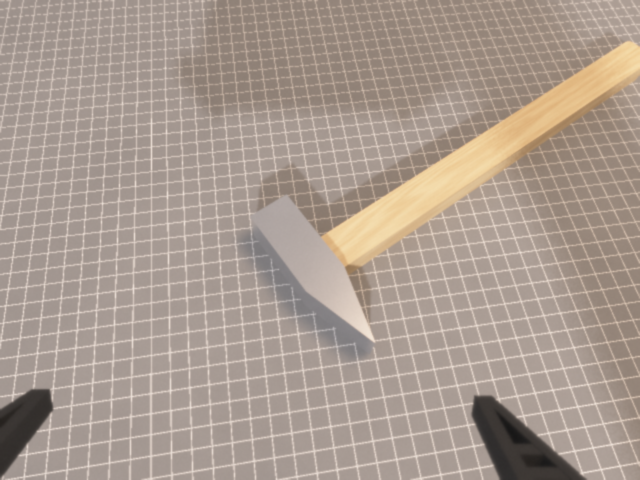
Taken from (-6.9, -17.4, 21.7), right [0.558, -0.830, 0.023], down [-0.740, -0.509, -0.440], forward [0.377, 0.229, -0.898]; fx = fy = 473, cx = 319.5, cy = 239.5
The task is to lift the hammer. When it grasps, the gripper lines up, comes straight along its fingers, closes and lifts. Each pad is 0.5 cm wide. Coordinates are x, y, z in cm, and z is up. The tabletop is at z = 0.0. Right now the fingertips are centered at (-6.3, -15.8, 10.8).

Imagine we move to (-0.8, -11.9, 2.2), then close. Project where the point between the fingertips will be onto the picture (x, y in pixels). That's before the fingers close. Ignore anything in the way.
(285, 268)

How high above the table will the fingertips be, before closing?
2.2 cm

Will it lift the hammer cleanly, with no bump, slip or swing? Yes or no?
No

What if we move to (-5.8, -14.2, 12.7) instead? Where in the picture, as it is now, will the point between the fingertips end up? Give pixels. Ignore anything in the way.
(208, 314)

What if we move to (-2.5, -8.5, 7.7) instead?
(168, 191)

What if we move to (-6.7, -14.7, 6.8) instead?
(237, 406)

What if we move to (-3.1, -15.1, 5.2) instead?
(315, 332)

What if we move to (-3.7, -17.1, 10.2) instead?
(372, 340)

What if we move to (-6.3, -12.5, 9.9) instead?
(161, 329)

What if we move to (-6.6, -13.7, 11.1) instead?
(177, 355)
